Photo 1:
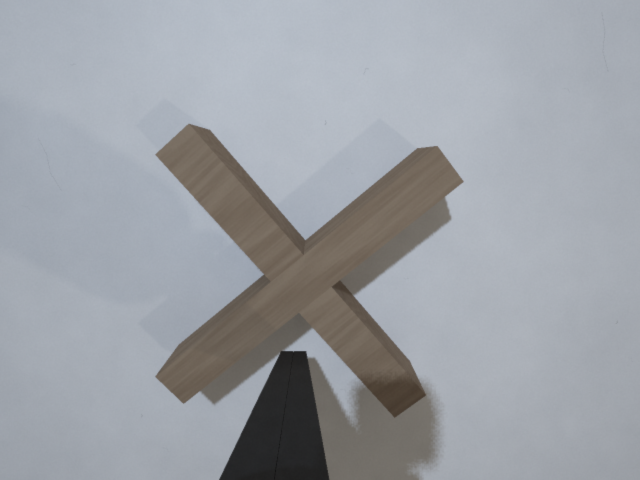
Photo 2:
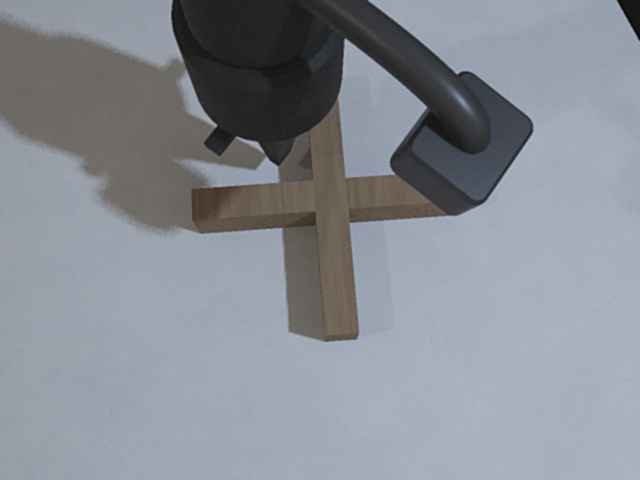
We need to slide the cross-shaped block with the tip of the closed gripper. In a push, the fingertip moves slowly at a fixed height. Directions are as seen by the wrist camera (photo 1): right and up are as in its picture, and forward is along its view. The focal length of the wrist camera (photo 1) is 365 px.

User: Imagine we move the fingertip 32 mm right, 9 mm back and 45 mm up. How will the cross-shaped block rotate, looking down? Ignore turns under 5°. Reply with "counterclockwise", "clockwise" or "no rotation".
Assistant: counterclockwise

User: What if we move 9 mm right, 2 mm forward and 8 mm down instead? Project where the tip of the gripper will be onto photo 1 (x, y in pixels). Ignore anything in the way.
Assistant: (313, 370)

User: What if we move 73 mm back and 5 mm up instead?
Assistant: (275, 420)

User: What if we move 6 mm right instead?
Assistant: (306, 355)

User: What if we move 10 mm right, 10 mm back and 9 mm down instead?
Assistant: (314, 381)

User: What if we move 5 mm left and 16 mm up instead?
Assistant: (282, 322)

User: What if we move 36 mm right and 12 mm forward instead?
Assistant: (364, 348)

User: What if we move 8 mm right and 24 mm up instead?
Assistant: (310, 305)
